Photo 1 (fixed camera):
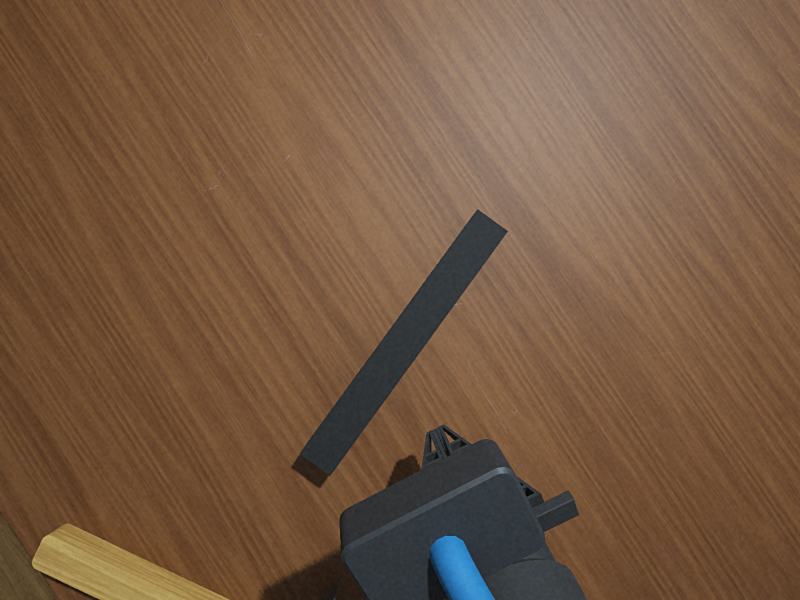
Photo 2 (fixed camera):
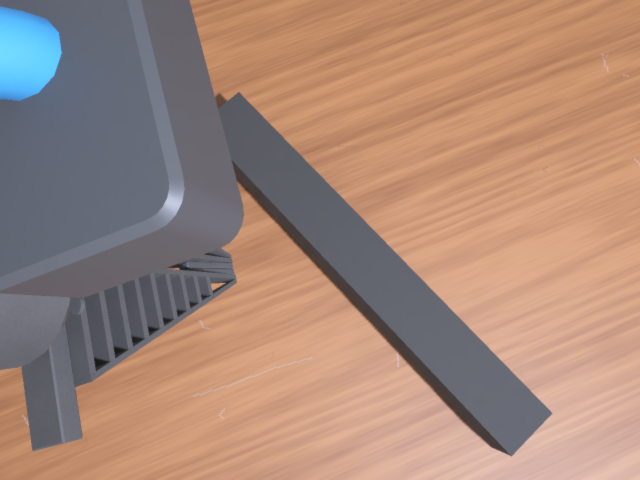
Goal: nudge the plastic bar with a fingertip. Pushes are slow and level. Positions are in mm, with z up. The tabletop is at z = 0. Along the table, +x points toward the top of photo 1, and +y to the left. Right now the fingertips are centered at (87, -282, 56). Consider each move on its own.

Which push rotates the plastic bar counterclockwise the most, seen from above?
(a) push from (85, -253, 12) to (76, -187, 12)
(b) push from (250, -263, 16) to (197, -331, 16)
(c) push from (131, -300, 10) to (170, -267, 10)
(c)

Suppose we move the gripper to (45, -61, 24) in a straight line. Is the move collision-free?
Yes.

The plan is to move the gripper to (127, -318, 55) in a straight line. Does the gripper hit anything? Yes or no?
No
